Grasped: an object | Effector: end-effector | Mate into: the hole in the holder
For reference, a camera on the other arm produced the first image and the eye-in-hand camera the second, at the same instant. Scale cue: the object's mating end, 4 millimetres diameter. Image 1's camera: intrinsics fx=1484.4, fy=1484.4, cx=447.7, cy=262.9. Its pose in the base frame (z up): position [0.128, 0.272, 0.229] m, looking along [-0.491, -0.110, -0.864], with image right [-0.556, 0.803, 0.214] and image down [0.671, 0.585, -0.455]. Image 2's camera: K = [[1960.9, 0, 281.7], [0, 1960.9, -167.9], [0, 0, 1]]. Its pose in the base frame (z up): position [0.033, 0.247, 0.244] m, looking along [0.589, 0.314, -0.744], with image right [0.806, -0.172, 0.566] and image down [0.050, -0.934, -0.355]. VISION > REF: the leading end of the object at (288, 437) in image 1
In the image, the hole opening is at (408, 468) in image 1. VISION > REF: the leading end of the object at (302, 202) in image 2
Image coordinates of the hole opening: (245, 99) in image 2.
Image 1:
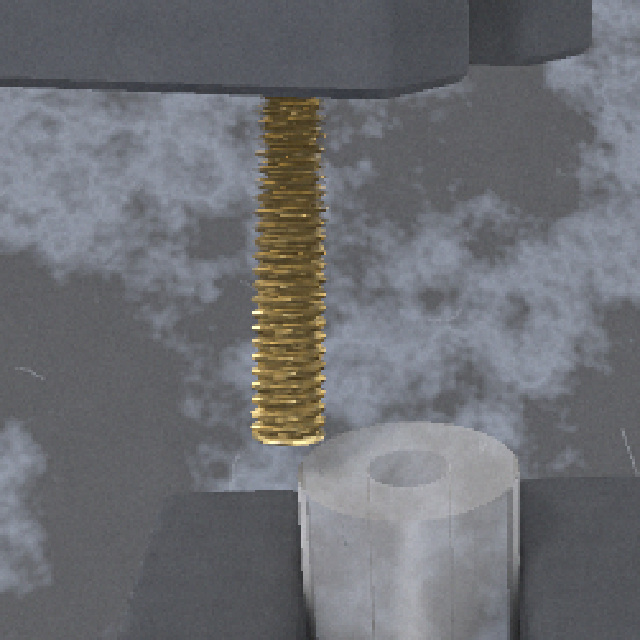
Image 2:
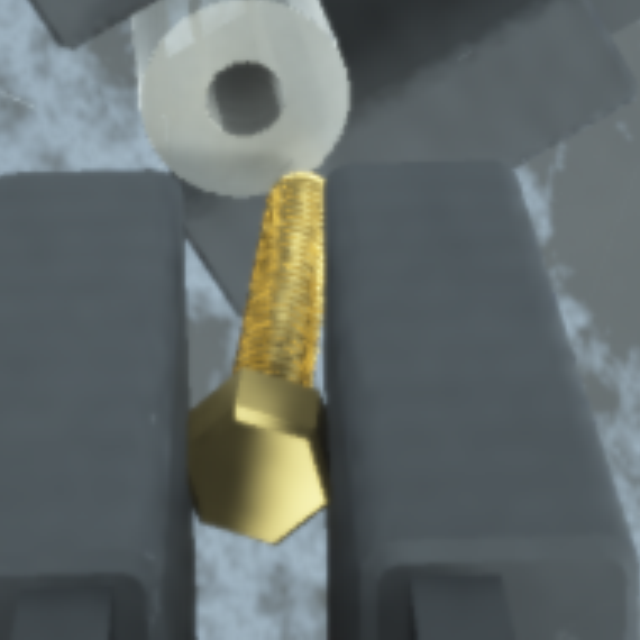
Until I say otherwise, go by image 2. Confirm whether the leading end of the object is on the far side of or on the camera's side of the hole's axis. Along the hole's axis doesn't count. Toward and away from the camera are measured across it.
Far side
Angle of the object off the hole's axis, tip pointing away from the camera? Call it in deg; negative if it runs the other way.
0
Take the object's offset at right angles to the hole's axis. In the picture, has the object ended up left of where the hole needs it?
No
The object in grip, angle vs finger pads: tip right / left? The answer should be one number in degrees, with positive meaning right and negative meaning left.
+6
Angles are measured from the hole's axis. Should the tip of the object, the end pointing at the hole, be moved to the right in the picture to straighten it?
No
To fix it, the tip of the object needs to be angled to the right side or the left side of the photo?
It needs to be angled to the left side.
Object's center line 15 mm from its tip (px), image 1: (291, 154)
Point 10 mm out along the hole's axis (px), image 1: (403, 291)
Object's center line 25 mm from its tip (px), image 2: (258, 465)
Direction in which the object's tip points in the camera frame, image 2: [0.09, -0.28, 0.96]
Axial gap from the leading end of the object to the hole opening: 1.9 mm
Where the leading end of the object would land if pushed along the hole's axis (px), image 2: (298, 188)
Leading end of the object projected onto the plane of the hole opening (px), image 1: (290, 470)
